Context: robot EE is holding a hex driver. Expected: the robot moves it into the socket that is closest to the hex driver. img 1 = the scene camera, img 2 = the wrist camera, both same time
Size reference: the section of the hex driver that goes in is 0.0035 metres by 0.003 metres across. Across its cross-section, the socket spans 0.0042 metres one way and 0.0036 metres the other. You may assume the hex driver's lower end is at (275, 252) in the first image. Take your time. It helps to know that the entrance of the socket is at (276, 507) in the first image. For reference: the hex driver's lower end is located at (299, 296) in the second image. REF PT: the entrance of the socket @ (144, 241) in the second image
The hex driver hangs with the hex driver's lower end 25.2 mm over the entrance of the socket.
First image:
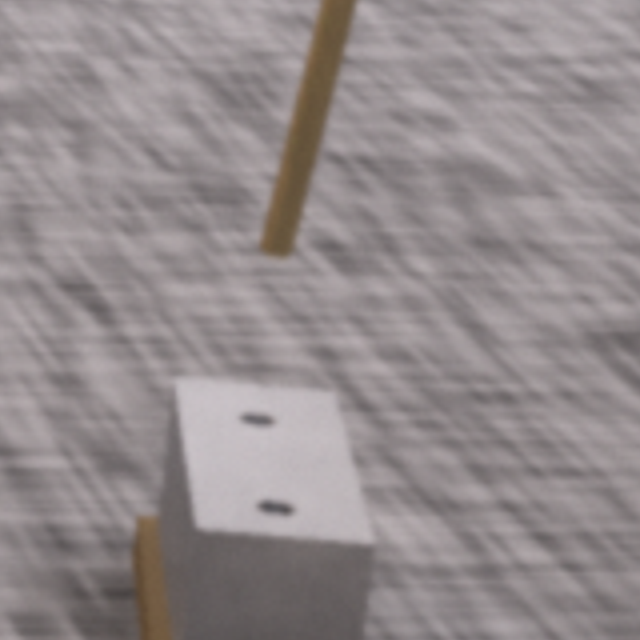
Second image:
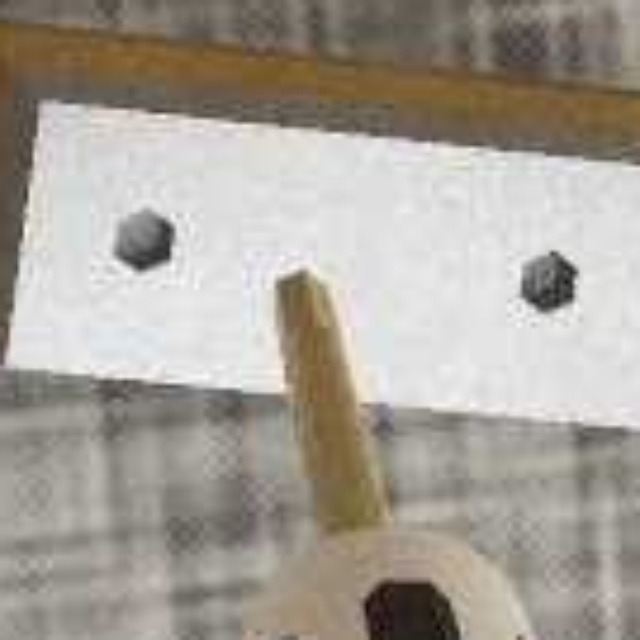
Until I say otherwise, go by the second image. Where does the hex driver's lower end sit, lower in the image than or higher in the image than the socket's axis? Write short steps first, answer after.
Tip at (299, 296), socket at (144, 241)
Gap along the axis ≈ 25.2 mm
Pushed straight in, it lands at (208, 207)
Its miss has a component of 32.8 px up in the image
Scale that way ≈ 15.15 px/mm
Offset = 32.8 / 15.15 = 2.2 mm
So: higher
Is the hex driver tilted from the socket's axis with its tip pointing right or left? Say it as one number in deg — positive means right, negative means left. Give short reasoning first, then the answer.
Tip at (299, 296)
30 mm back along its center line: (346, 495)
If it were straight, that would be at (448, 441)
The difference has a component of 97.7 px left
At about 20.6 px/mm, that's 97.7 / 20.6 = 4.7 mm
Its back end leans asin(4.7 / 30) = 9° that way, so its tip points right
So: 9
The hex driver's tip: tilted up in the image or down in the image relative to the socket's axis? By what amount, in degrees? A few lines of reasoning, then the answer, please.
Tip at (299, 296)
30 mm back along its center line: (346, 495)
If it were straight, that would be at (448, 441)
The difference has a component of 53.3 px down in the image
At about 20.39 px/mm, that's 53.3 / 20.39 = 2.6 mm
Its back end leans asin(2.6 / 30) = 5° that way, so its tip points up in the image
So: up, 5°
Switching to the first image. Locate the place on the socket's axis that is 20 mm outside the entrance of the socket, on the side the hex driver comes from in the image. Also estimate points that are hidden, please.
(298, 316)
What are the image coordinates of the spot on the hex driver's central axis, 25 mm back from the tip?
(333, 23)
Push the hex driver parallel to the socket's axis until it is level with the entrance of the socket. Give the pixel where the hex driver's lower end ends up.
(247, 492)
